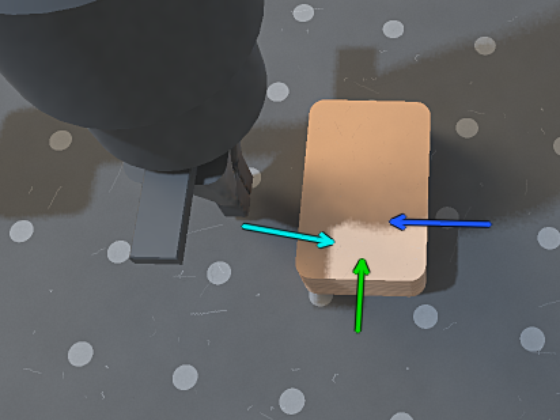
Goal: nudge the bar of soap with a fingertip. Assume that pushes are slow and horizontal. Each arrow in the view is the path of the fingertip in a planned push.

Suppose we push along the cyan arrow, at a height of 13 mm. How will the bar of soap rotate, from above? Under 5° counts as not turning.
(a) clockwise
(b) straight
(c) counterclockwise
c

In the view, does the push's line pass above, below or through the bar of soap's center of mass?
Below it

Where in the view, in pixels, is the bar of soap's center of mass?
[367, 196]

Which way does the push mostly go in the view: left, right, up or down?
right
